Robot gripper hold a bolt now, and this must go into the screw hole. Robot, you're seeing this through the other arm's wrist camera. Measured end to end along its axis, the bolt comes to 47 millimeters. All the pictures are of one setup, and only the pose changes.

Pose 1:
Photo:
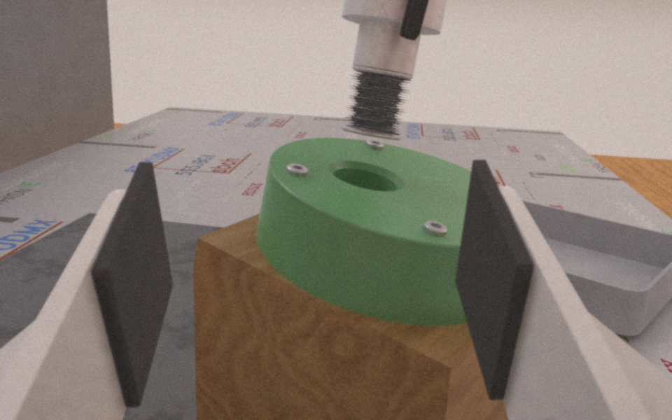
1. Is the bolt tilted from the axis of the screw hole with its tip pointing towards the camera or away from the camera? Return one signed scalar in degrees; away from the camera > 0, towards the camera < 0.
-12
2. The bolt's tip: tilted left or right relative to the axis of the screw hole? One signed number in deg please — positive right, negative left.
3
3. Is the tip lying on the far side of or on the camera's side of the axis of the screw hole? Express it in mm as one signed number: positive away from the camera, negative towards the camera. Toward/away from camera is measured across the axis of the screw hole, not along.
4
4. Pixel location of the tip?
(371, 135)
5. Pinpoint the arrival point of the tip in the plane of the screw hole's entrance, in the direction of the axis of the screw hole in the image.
(362, 169)
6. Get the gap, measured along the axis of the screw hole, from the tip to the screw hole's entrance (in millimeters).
12 mm

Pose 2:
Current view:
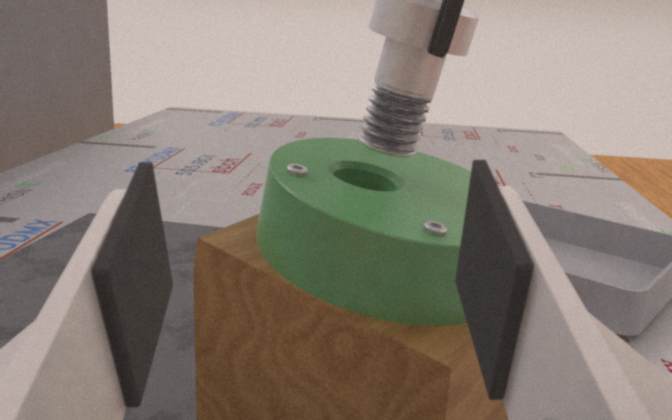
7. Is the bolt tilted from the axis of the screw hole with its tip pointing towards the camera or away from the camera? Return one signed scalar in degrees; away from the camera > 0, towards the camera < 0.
-1
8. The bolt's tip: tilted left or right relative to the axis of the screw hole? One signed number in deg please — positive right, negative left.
-2
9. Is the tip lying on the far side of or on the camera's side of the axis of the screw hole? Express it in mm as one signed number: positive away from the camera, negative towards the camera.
6
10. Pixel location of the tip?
(386, 146)
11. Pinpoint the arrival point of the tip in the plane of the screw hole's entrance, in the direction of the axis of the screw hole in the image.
(379, 172)
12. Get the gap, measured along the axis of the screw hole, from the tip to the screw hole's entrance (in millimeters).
9 mm

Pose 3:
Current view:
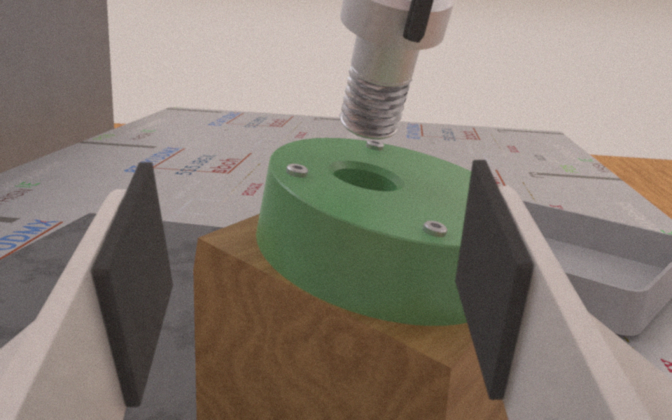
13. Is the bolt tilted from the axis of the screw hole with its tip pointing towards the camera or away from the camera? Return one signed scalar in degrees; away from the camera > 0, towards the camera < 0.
17
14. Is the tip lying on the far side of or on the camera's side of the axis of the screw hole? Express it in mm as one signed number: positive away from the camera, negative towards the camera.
10
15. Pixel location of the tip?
(368, 123)
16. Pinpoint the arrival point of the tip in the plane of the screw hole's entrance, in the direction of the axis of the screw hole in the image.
(359, 163)
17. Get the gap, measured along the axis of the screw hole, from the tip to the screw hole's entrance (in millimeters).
14 mm

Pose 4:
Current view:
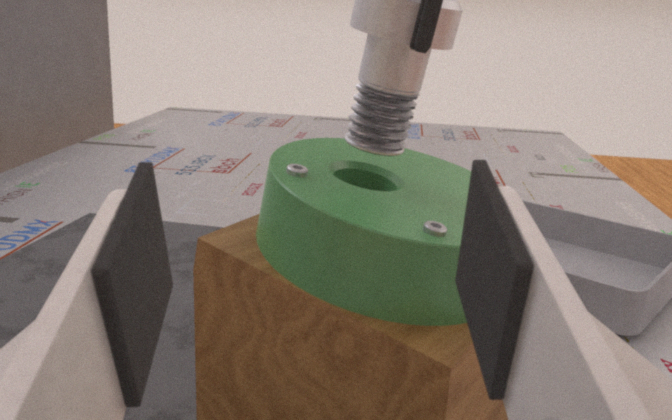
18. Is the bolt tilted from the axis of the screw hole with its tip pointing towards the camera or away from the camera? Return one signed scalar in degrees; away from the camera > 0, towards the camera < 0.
0
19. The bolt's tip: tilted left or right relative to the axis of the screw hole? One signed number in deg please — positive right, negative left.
0
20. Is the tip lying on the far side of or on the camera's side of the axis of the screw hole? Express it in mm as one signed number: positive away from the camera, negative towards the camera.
0
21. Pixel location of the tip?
(373, 145)
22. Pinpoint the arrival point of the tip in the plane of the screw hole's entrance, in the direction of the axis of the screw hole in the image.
(366, 175)
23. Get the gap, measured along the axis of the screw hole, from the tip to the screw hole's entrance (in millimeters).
10 mm

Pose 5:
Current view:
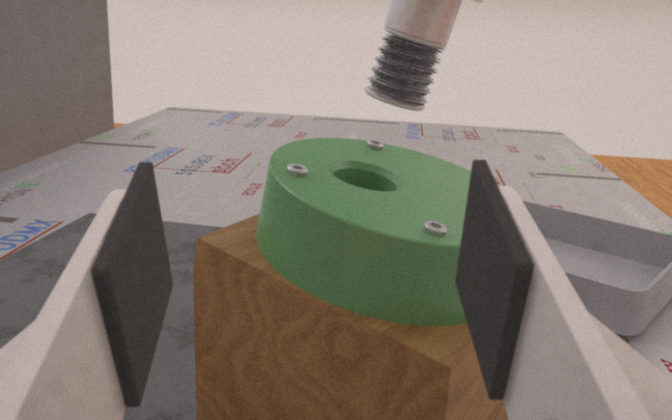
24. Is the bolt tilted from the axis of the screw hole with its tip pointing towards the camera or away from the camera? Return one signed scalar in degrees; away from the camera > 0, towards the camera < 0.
-3
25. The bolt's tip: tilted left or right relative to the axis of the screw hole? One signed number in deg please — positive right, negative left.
-4
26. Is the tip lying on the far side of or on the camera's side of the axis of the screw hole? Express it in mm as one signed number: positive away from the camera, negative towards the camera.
1
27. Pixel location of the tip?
(394, 100)
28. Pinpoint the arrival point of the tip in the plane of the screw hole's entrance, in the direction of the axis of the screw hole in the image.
(374, 176)
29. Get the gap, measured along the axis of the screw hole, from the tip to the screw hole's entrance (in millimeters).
25 mm

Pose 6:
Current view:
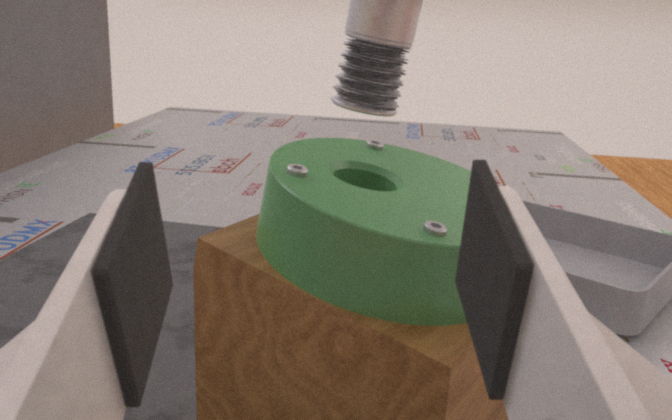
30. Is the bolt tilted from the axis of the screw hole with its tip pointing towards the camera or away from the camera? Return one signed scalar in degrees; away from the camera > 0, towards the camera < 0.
-4
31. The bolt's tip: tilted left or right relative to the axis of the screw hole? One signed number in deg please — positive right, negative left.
1
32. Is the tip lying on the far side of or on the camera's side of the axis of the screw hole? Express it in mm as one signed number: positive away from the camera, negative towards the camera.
-13
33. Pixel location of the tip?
(363, 108)
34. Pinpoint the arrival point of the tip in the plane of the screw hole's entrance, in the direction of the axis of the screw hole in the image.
(345, 184)
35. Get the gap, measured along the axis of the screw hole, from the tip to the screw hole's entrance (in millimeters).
24 mm

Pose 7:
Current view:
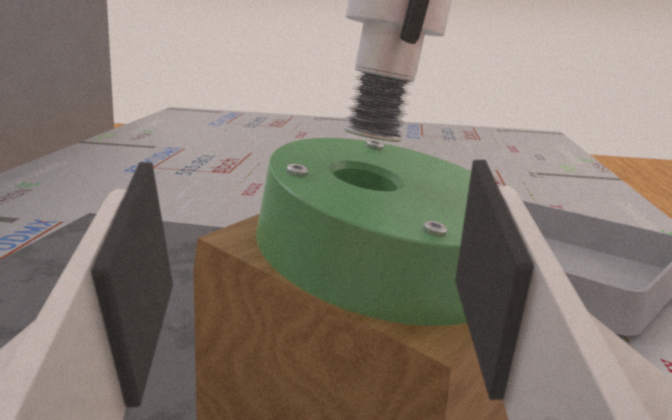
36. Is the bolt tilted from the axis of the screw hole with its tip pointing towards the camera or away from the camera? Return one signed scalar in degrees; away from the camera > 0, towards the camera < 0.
-10
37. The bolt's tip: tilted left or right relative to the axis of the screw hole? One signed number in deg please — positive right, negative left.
2
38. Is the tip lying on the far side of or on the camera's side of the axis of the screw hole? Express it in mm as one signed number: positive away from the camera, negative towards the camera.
4
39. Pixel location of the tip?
(372, 135)
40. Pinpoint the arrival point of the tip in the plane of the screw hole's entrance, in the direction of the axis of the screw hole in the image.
(363, 170)
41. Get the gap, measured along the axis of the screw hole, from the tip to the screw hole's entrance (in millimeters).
12 mm

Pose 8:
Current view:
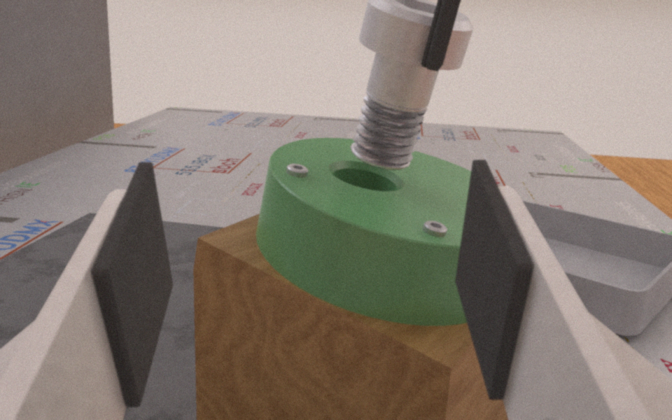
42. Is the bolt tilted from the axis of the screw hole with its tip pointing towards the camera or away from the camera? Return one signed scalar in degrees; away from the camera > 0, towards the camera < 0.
5
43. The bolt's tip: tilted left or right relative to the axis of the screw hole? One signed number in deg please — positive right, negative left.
-2
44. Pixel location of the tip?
(380, 157)
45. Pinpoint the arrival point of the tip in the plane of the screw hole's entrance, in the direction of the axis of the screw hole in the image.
(375, 177)
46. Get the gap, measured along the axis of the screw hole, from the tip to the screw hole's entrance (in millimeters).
7 mm
